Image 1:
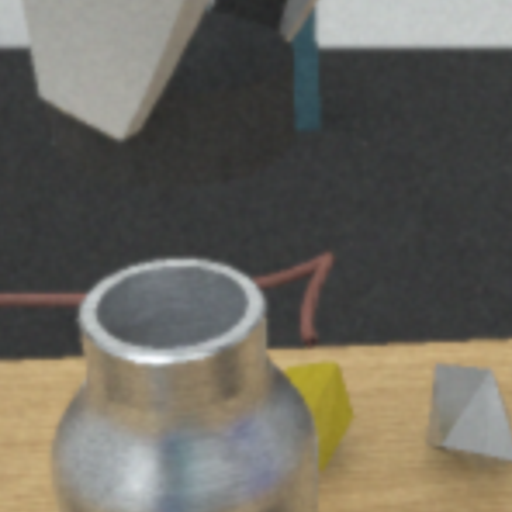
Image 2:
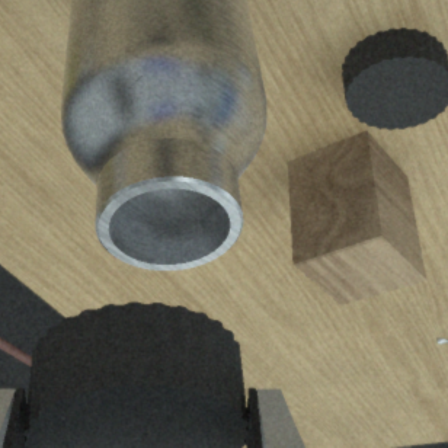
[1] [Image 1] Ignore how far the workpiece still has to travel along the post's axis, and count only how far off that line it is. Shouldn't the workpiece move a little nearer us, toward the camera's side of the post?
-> Yes

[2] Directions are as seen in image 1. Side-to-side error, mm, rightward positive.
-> 3.3 mm

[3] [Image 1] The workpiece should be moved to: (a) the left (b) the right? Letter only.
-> a

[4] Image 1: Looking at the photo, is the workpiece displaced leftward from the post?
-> No
